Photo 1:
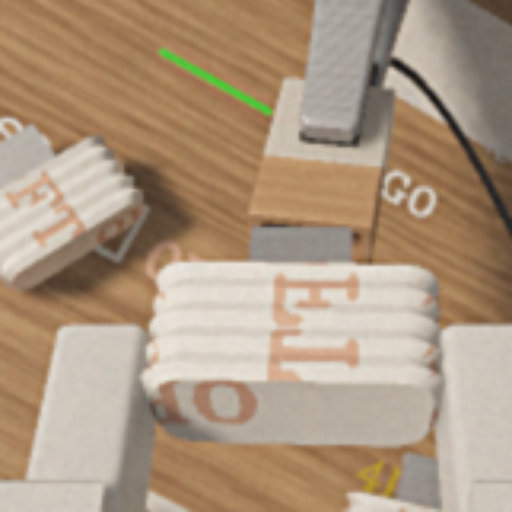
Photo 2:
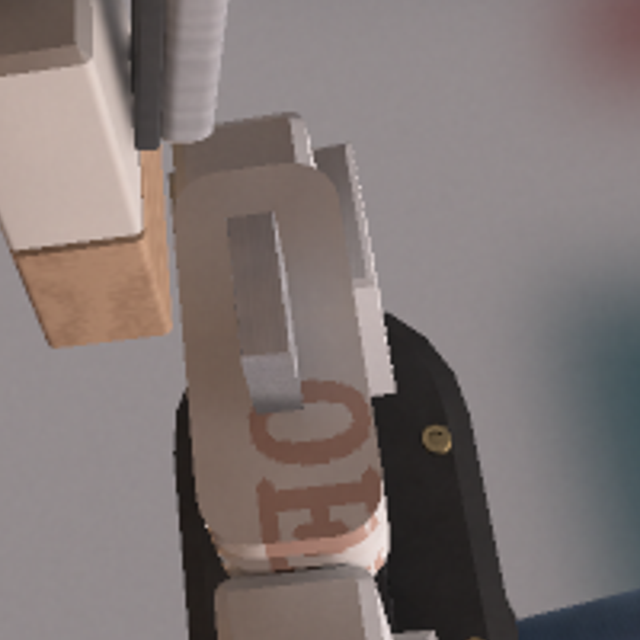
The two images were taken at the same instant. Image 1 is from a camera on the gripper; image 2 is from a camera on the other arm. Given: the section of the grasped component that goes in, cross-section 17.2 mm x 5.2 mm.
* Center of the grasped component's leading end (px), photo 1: x=302, y=237
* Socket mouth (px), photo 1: x=310, y=241
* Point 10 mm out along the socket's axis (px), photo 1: x=302, y=280
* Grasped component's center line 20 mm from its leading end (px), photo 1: x=297, y=330
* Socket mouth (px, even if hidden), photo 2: x=107, y=240
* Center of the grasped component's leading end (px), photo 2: x=257, y=282
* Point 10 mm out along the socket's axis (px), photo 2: x=125, y=295
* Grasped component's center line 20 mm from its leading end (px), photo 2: x=275, y=359
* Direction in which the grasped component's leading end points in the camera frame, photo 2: [-0.19, -0.56, -0.80]
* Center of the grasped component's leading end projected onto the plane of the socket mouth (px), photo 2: x=243, y=217
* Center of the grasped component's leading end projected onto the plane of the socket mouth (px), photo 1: x=313, y=189
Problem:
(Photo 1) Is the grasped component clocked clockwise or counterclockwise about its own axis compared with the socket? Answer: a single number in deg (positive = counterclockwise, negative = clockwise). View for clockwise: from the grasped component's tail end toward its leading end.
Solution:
0
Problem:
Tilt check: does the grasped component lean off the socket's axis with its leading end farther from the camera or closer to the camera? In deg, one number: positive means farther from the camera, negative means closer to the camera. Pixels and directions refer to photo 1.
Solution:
1
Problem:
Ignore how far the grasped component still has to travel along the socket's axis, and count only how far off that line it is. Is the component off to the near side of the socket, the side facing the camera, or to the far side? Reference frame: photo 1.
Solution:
near
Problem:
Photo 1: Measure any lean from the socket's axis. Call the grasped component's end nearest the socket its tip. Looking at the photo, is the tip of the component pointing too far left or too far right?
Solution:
It's pointing too far left.
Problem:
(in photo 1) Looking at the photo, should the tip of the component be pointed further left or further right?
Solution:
It should be pointed further right.
